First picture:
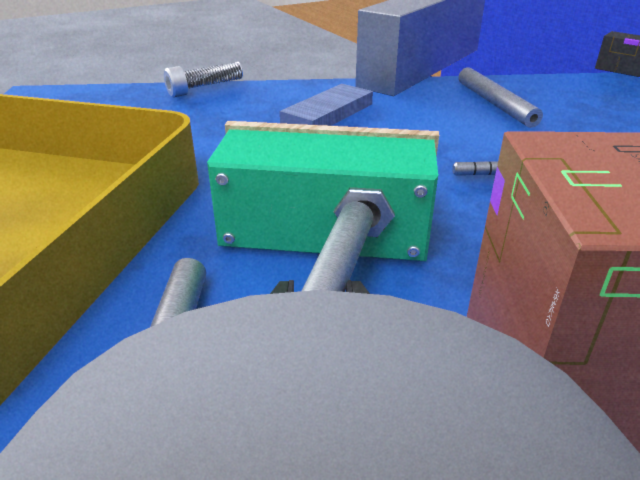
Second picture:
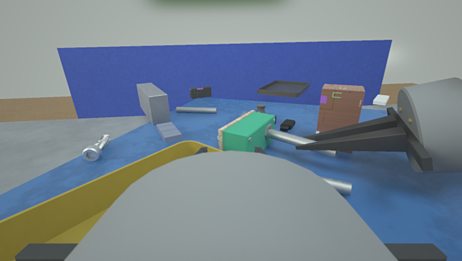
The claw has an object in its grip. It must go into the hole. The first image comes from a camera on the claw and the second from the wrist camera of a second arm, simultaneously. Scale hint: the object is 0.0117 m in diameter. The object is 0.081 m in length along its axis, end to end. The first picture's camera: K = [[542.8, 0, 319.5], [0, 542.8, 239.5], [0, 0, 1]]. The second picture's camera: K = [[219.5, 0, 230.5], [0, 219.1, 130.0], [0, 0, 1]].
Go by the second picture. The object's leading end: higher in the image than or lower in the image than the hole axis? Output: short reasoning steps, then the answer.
Tip at (269, 133), hole at (269, 132)
Gap along the axis ≈ 1.1 mm
Pushed straight in, it lands at (268, 132)
Its miss has a component of 0.7 px toward the bottom of the picture
Scale that way ≈ 0.79 px/mm
Offset = 0.7 / 0.79 = 0.9 mm
Final answer: Lower
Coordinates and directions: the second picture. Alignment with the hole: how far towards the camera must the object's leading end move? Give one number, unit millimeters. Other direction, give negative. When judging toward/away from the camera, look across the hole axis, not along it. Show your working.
The second picture: tip at (269, 133), hole at (269, 132)
The first picture: tip at (357, 215), hole at (364, 214)
Let g be the gap along the axis, d the offset away from the second picture's camera, and s the offset downward in the second picture
s ≈ 0.9 mm
In the second picture it looks 0.3 mm out along the axis: 0.94 g + 0.34 d = 0.3
In the first picture it looks -2.3 mm across the axis (right is positive): 0.93 d - 0.36 s = -2.3
Solving: g = 1.1 mm, d = -2.1 mm
Final answer: -2.1
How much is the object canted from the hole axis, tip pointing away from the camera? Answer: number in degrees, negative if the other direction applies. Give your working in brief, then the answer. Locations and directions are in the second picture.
If it were straight, the object would be seen about 70° from end-on
It's seen about 62° from end-on
Its tail end leans 70 - 62 = 8° nearer to the camera, so its tip points further from the camera
Final answer: 8
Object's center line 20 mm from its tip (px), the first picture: (343, 247)
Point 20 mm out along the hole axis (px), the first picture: (360, 246)
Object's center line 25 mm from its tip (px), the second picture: (287, 138)
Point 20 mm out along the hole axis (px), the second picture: (284, 135)
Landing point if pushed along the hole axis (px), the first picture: (357, 214)
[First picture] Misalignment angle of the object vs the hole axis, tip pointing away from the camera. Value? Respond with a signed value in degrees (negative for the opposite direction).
-1
